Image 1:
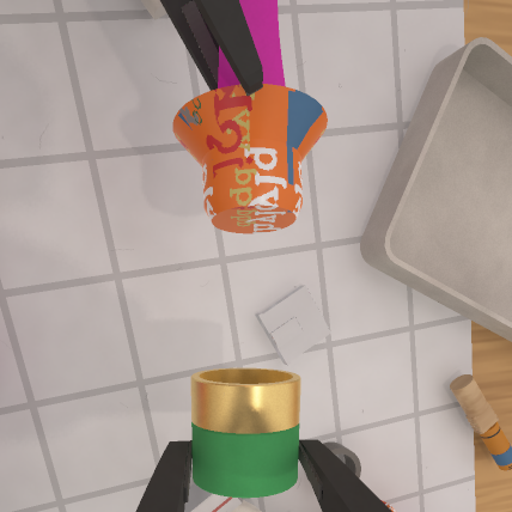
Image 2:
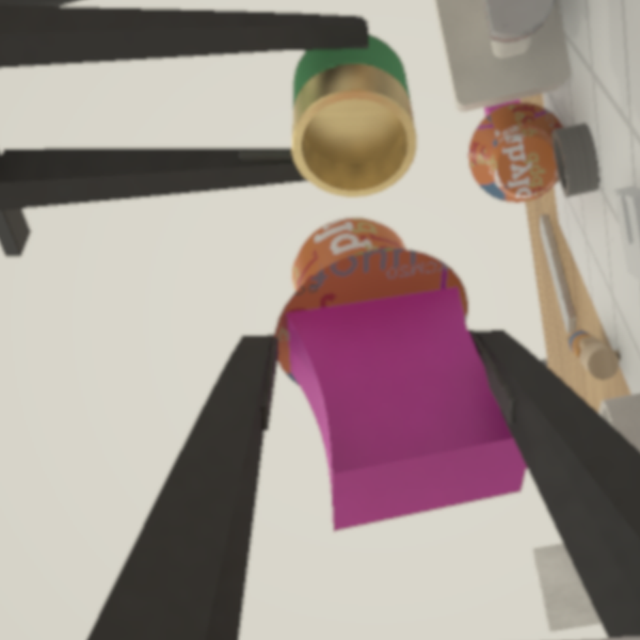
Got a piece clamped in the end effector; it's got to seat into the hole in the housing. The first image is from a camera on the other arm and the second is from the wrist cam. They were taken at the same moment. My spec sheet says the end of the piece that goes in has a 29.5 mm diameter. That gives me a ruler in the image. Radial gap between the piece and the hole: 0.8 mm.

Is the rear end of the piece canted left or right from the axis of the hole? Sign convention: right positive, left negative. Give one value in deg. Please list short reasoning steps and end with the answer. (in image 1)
Tip at [253, 220]
50 mm back along its center line: [246, 46]
If it were straight, that would be at [256, 27]
The difference has a component of 9.1 px left
At about 3.5 px/mm, that's 9.1 / 3.5 = 2.6 mm
Its rear end leans asin(2.6 / 50) = 3° that way, so its tip points right
Final answer: -3
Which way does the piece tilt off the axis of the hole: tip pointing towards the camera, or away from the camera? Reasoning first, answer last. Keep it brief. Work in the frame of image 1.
If it were straight, the piece would be seen about 97° from end-on
It's seen about 108° from end-on
Its rear end leans 108 - 97 = 11° away from the camera, so its tip points towards the camera
Final answer: towards
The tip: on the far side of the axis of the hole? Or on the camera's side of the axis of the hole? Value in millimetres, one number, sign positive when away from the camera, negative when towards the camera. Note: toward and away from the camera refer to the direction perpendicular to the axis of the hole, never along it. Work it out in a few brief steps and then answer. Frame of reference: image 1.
Image 1: tip at [253, 220], hole at [246, 375]
Image 2: tip at [346, 259], hole at [354, 147]
Let g be the gap along the axis, d the offset away from image 1's camera, and s the offset to the right in image 1
s ≈ 2.0 mm
In image 1 it looks 46.4 mm out along the axis: 0.99 g + 0.16 d = 46.4
In image 2 it looks -4.2 mm across the axis (right is positive): 0.99 d - 0.11 s = -4.2
Solving: g = 47.5 mm, d = -4.0 mm
Final answer: -4.0
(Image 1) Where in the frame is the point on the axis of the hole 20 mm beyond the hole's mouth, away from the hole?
[246, 314]
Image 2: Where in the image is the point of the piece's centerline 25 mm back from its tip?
[371, 324]
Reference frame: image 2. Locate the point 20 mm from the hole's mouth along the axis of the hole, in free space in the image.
[357, 187]
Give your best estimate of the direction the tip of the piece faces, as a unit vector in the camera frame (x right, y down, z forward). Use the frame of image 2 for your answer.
[-0.26, -0.65, 0.71]
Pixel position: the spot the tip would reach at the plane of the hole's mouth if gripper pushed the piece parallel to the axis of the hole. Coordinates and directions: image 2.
[340, 152]
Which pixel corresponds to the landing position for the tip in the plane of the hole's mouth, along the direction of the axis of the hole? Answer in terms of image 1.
[252, 377]
